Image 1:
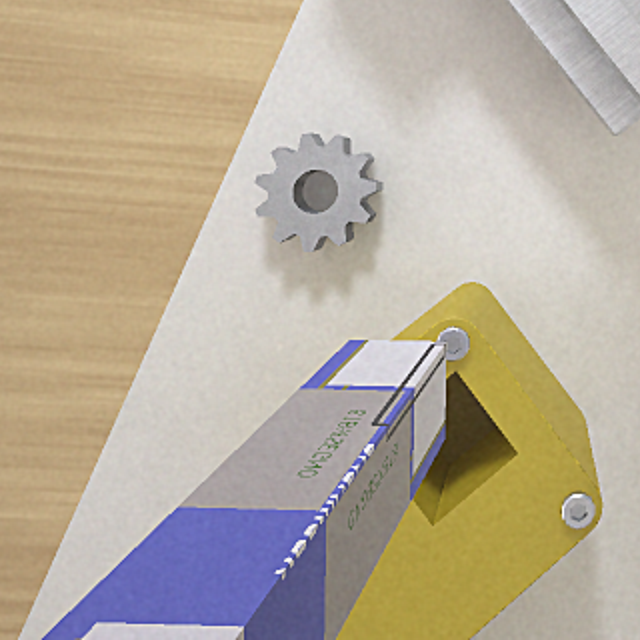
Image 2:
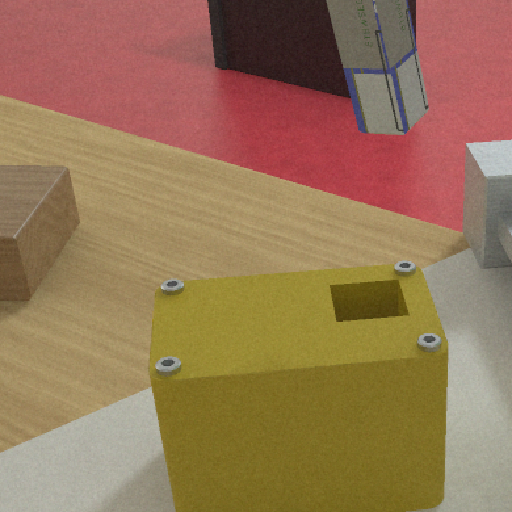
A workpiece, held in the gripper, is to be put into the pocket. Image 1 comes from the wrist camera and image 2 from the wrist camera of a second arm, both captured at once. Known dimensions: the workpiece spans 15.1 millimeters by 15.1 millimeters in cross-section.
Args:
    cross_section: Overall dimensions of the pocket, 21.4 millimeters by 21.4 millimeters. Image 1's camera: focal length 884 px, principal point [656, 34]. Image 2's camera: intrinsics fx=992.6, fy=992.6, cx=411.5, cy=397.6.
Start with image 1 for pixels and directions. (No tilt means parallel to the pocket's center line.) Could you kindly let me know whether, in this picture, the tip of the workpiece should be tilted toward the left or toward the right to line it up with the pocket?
The tip should be tilted toward the left.
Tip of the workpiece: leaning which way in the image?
Right
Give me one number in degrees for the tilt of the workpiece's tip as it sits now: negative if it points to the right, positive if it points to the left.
-8°
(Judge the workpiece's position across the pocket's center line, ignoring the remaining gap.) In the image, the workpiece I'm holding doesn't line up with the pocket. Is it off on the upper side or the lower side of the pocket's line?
upper
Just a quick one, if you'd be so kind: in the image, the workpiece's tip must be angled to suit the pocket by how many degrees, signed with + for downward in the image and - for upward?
+9°
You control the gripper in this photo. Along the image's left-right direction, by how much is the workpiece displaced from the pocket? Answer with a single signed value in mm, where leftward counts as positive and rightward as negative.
+3 mm
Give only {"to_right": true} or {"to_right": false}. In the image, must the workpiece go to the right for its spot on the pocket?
{"to_right": true}
